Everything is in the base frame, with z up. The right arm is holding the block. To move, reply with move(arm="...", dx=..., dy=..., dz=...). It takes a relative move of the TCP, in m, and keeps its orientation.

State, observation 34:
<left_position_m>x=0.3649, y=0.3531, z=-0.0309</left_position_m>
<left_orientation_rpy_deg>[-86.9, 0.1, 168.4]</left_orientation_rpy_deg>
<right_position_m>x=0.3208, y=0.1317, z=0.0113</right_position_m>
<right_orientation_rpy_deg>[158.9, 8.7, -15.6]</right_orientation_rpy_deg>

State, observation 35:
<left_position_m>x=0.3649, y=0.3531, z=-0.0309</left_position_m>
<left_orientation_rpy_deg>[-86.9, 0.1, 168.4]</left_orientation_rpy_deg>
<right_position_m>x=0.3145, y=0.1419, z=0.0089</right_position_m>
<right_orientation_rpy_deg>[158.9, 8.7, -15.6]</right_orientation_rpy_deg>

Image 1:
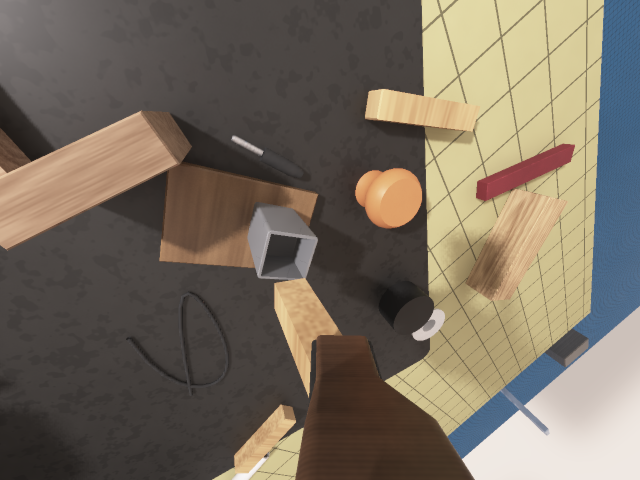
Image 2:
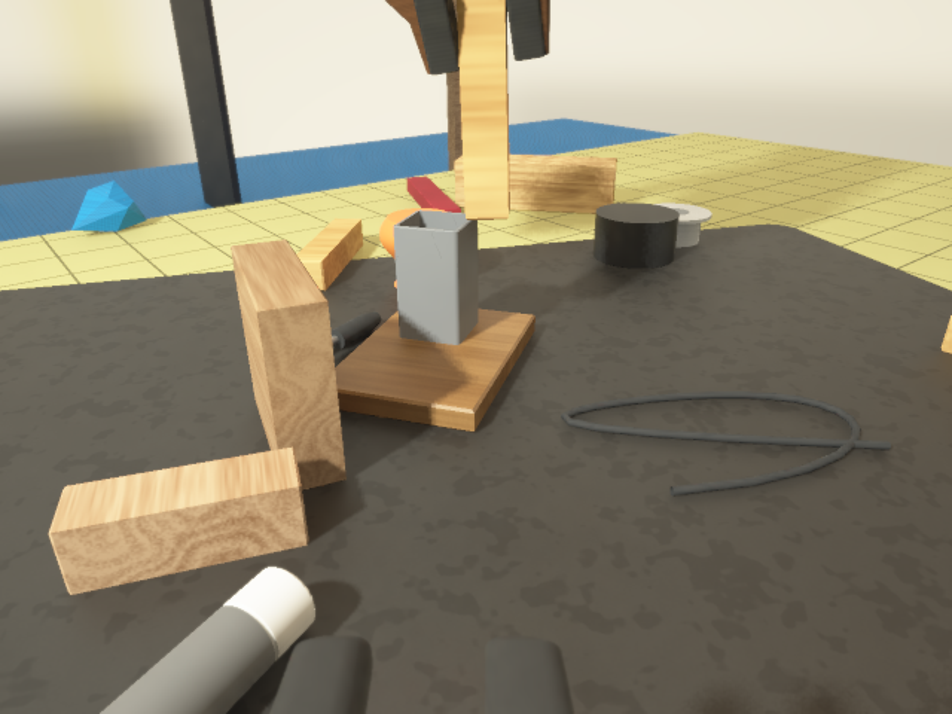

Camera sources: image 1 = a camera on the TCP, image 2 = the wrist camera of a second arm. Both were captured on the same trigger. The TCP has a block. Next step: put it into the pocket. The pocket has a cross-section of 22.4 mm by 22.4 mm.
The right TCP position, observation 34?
x=0.3208, y=0.1317, z=0.0113
